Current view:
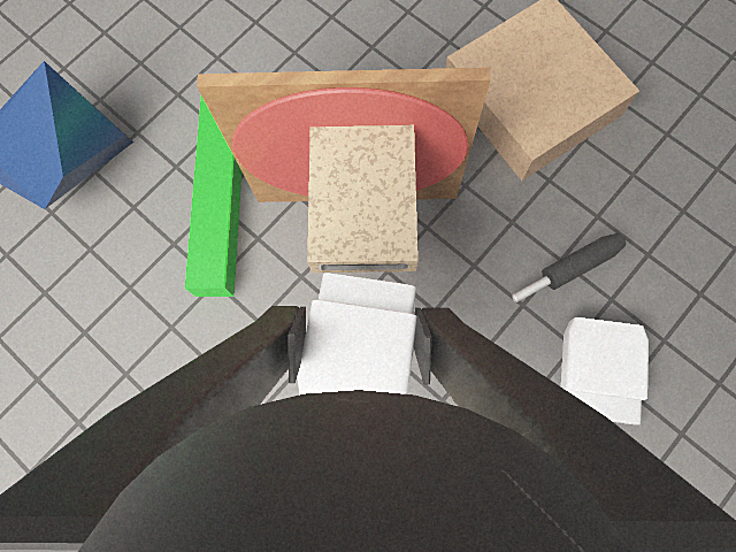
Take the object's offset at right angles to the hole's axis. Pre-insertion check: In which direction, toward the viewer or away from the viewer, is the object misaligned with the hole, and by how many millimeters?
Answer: Toward the viewer, 11 mm

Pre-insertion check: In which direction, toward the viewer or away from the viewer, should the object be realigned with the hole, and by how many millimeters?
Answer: Away from the viewer, 11 mm

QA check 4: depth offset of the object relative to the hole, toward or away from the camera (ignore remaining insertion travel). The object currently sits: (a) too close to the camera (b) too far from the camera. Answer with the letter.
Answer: a

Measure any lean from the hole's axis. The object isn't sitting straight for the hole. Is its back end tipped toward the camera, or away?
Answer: Toward

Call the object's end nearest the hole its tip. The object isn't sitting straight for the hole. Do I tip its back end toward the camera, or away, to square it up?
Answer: Away

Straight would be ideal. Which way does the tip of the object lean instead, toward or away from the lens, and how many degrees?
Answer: Away from the lens, 5°

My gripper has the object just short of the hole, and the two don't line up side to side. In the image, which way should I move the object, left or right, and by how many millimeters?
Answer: Left, 2 mm

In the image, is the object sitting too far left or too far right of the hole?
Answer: Right

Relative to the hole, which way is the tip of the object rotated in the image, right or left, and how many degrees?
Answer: Right, 9 degrees
